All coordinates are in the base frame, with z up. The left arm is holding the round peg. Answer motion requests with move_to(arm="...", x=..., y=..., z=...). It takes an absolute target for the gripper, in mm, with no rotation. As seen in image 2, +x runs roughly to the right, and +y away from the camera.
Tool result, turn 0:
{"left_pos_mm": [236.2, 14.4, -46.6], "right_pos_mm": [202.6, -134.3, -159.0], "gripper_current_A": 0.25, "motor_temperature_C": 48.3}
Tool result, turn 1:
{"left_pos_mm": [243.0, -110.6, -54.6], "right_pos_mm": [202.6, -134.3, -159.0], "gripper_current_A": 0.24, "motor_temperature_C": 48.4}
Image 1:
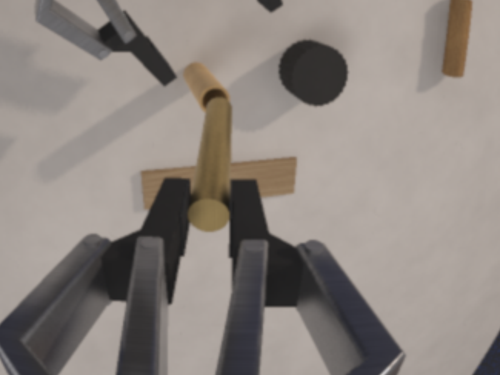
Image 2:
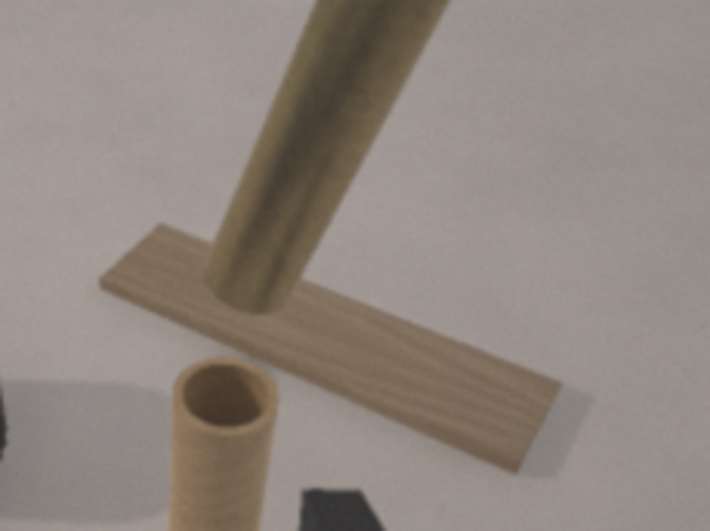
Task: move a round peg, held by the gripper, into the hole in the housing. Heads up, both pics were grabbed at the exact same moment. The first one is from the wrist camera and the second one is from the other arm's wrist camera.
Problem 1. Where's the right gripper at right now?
[202.6, -134.3, -159.0]

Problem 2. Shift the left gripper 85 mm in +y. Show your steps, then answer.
Now at [243.0, -110.6, -54.6]
Move by [0.0, 85.0, 0.0]
x: 243.0 + 0.0 = 243.0
y: -110.6 + 85.0 = -25.6
z: -54.6 + 0.0 = -54.6
So: move_to(arm="left", x=243.0, y=-25.6, z=-54.6)

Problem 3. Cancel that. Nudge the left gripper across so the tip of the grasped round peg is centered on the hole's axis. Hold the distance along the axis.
move_to(arm="left", x=241.4, y=-104.5, z=-54.6)
